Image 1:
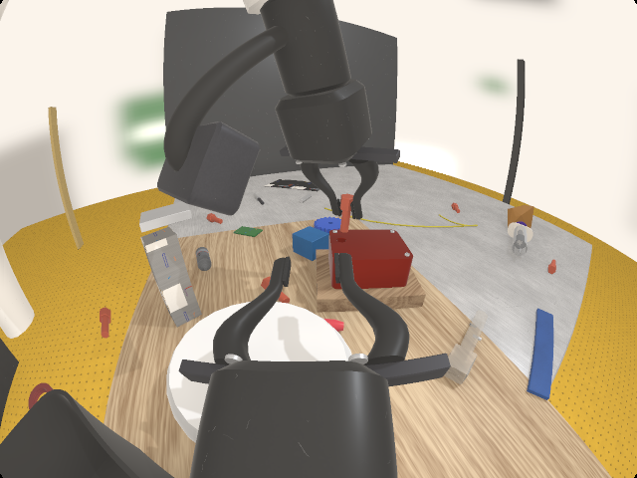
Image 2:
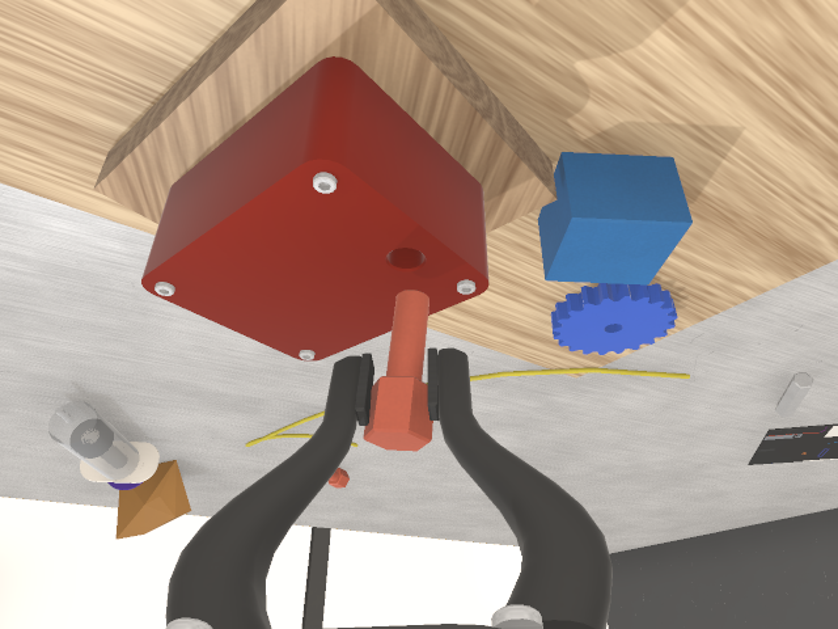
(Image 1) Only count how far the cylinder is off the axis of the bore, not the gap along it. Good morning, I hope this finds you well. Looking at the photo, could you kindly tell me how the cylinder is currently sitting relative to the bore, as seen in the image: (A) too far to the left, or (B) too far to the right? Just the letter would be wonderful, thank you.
B
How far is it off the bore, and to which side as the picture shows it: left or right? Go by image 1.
1.8 mm to the right
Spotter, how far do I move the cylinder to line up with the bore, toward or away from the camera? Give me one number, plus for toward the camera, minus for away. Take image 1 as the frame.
+5.9 mm
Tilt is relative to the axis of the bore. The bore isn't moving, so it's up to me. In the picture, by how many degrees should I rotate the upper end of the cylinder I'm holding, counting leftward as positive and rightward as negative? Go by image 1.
4°
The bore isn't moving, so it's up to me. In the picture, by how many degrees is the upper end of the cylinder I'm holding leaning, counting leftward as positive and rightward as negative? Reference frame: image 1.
-4°
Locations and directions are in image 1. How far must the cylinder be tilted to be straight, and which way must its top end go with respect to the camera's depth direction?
2 degrees, top end away from the camera
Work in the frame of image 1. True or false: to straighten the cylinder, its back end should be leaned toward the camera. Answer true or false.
false
